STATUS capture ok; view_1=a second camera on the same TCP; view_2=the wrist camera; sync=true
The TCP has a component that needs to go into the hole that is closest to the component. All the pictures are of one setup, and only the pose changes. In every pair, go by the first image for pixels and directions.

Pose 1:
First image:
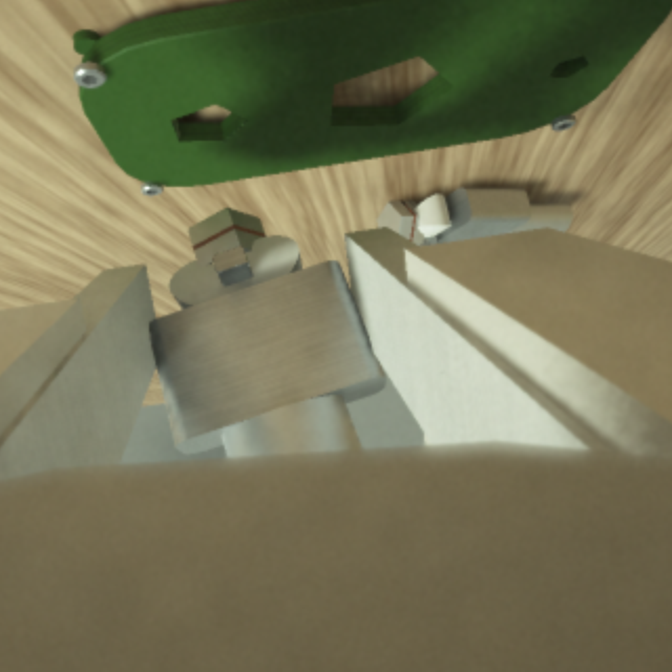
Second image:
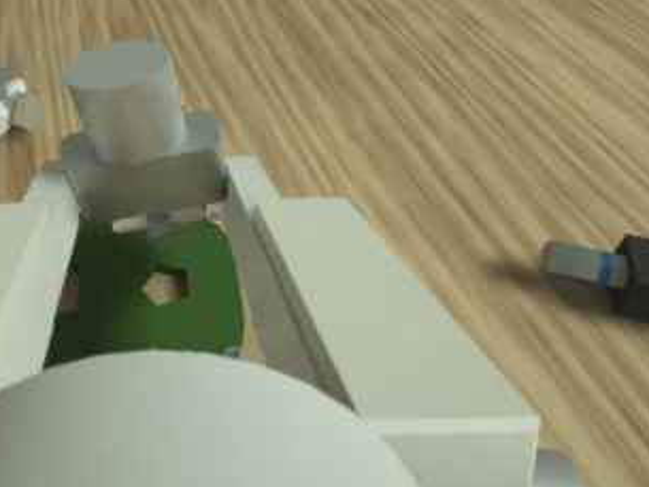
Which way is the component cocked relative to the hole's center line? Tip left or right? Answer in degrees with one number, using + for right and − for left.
-9

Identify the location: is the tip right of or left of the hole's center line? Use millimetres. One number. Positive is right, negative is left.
+0.2

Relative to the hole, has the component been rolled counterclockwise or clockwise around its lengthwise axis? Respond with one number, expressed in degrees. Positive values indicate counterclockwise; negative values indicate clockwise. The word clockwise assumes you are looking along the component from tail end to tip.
+3

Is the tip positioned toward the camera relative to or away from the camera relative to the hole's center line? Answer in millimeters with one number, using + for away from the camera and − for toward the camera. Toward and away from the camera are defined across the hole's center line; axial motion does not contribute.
+3.4

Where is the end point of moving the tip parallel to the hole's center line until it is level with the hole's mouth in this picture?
(209, 133)

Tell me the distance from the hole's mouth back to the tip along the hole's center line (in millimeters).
23.0

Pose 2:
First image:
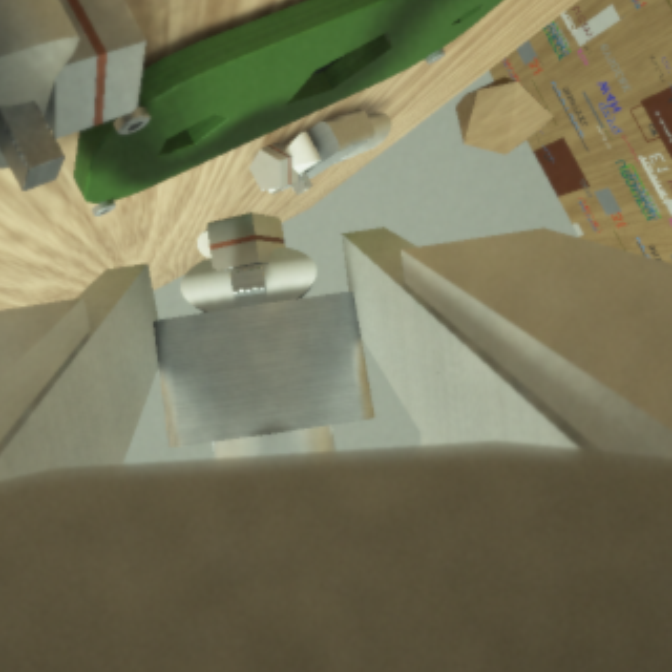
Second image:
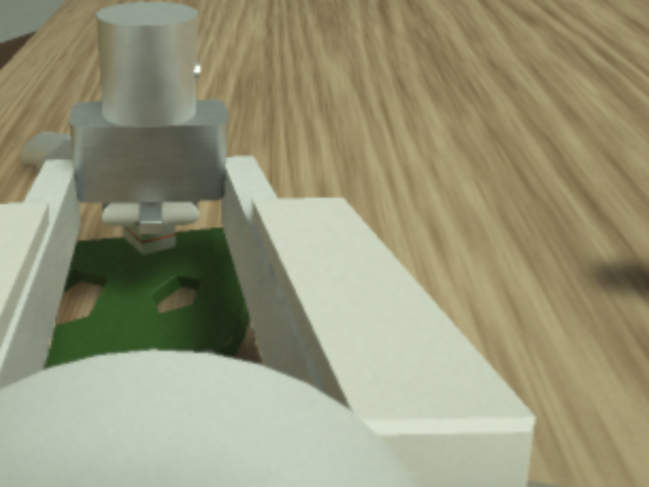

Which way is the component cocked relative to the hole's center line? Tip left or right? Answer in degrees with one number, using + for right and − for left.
+19

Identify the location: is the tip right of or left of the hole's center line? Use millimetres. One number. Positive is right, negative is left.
+0.2

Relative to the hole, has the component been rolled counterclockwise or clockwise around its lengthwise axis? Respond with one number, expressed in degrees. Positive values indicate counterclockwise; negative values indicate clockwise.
+19

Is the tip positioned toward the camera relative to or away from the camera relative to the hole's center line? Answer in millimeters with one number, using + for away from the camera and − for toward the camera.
+1.7

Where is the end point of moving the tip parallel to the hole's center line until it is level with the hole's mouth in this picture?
(194, 136)

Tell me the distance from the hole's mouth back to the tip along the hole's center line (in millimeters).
20.6
